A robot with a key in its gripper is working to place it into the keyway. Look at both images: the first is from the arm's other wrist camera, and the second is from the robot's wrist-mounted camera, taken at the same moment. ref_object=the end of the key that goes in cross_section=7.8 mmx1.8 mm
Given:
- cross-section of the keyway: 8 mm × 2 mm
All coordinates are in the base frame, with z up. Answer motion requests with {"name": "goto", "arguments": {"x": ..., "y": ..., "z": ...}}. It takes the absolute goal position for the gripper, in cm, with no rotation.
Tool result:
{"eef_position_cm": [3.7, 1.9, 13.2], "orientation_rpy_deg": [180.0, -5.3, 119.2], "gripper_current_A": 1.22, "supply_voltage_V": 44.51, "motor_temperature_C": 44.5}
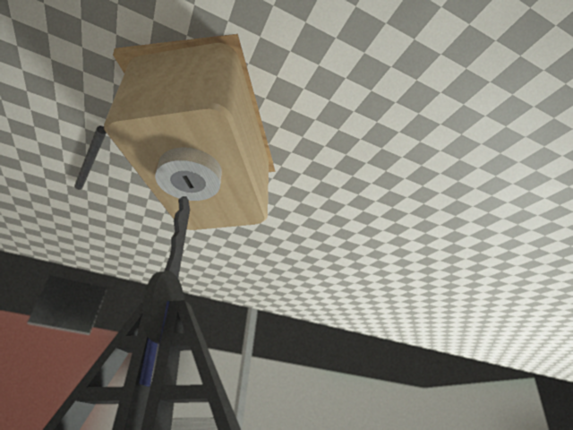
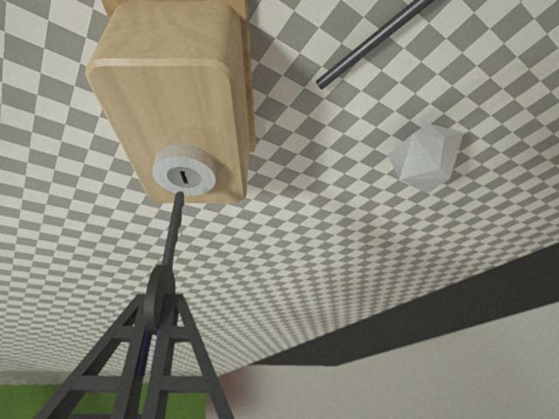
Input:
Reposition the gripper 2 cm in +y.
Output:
{"name": "goto", "arguments": {"x": 3.7, "y": 3.9, "z": 13.2}}
